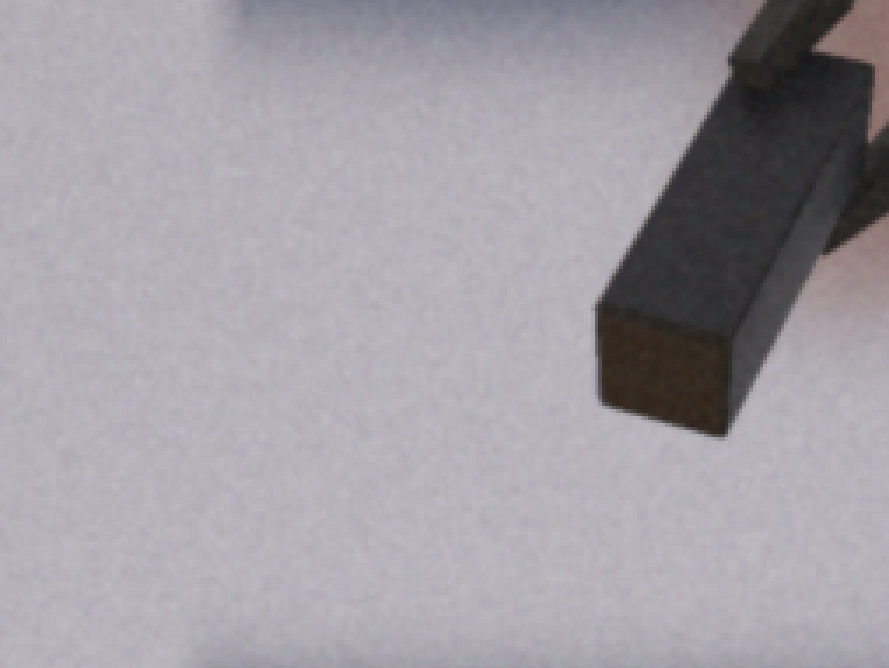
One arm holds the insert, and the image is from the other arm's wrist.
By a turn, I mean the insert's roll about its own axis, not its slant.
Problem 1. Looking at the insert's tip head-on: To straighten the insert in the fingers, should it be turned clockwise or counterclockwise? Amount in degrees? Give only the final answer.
22 degrees counterclockwise
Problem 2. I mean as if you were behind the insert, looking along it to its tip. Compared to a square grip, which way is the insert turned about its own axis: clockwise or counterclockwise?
Counterclockwise
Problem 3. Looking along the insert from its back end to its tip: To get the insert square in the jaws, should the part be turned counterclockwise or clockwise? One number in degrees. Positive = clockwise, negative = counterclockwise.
22
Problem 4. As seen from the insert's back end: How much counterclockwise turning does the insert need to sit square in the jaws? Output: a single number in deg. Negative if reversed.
-22
